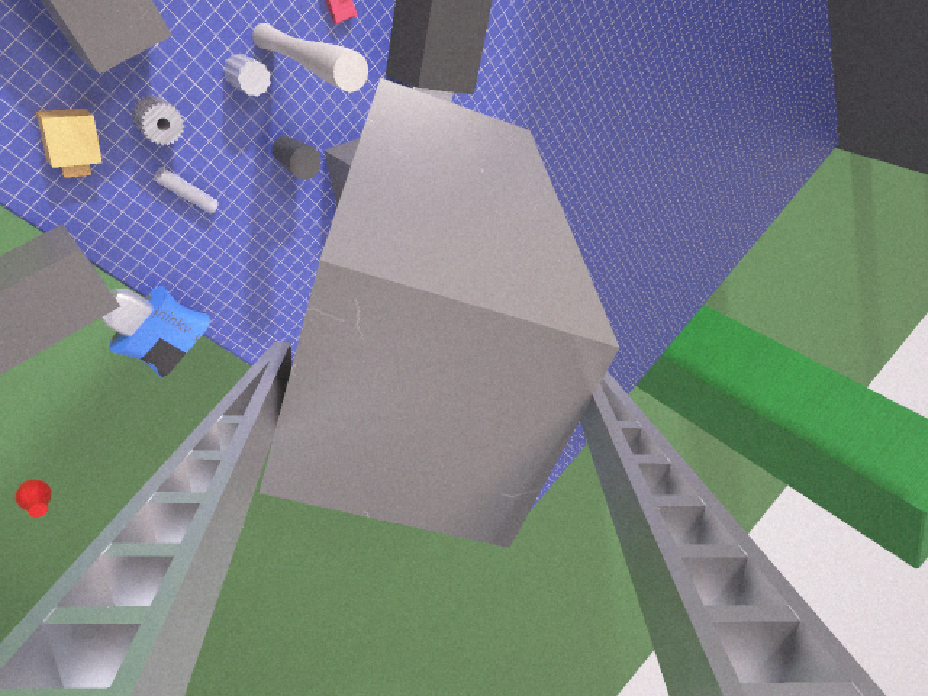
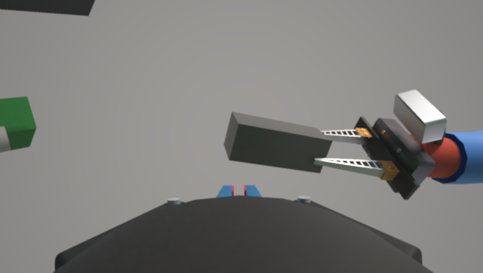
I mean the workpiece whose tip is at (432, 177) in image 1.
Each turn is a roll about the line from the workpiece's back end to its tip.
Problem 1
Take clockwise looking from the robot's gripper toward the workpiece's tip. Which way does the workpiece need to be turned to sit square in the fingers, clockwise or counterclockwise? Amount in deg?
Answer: Counterclockwise, 17°
